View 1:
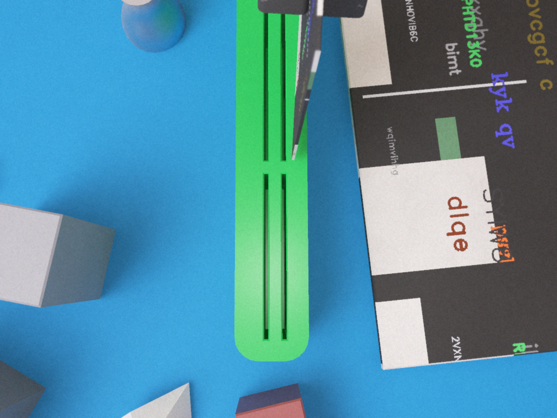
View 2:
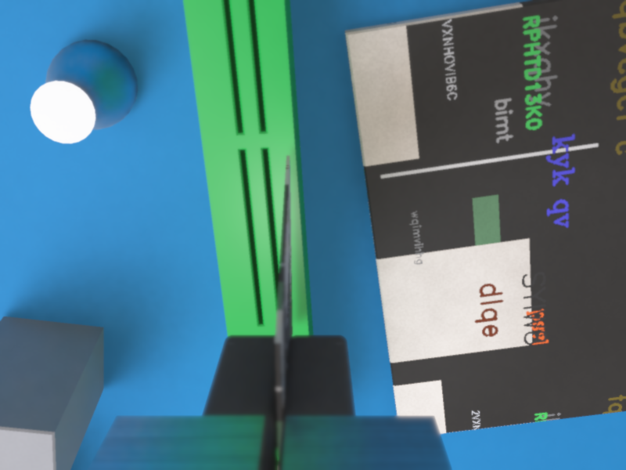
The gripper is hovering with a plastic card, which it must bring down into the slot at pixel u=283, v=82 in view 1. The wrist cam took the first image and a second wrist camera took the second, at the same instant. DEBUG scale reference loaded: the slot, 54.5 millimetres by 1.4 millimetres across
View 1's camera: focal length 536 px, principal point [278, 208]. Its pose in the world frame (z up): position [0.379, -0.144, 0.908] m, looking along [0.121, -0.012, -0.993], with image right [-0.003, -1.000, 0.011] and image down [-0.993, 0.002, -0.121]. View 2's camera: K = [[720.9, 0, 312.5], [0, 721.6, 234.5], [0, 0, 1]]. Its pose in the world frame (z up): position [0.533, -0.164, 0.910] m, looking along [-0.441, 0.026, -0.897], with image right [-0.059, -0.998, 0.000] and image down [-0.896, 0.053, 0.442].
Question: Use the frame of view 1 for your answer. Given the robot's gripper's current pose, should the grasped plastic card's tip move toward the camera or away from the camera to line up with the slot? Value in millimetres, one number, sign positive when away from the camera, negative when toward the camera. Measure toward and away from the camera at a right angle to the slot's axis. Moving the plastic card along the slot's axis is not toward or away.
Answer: 0.5
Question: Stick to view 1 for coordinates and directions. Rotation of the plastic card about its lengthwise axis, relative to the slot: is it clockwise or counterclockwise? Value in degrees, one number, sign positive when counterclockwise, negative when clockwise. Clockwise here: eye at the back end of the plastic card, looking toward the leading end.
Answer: -3
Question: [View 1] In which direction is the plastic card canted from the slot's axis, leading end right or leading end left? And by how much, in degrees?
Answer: Left, 1 degree
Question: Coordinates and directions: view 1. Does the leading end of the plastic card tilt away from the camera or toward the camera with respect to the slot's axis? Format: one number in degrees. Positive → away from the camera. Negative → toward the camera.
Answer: -1
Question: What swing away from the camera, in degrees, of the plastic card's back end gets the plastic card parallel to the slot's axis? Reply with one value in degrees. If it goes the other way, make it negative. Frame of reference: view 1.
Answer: -1
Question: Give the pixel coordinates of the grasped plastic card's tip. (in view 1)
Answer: [297, 82]
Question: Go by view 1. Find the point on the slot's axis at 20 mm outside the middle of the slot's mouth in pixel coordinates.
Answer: [284, 59]
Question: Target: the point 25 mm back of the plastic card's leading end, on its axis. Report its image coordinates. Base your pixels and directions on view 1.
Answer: [302, 50]
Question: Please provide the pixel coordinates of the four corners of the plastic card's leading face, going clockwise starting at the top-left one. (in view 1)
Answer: [299, 10], [302, 10], [294, 156], [291, 156]
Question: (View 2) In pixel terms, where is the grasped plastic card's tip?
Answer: [289, 248]
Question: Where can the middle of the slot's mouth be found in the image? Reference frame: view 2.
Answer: [273, 241]
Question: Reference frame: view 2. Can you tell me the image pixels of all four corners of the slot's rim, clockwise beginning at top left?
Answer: [262, 152], [268, 152], [283, 321], [278, 321]
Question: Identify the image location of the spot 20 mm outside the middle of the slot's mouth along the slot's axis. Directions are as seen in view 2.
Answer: [269, 277]
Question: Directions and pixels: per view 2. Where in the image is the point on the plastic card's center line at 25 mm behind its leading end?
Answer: [288, 294]
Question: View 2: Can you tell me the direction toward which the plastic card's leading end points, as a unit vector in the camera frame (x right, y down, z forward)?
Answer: [-0.01, -0.43, 0.90]
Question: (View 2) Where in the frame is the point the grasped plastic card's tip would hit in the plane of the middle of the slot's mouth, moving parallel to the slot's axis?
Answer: [289, 243]
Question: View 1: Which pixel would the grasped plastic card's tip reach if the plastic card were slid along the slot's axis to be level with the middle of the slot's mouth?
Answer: [296, 84]
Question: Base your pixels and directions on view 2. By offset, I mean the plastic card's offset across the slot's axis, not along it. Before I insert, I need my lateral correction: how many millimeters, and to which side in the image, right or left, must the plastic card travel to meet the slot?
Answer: 4.6 mm, left
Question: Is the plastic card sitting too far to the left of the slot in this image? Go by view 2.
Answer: No
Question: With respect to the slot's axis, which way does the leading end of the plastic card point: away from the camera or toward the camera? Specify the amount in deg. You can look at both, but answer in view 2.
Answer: Away, 1 degree
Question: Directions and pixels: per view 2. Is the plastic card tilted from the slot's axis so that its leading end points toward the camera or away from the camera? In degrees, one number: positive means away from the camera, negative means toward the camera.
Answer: 1
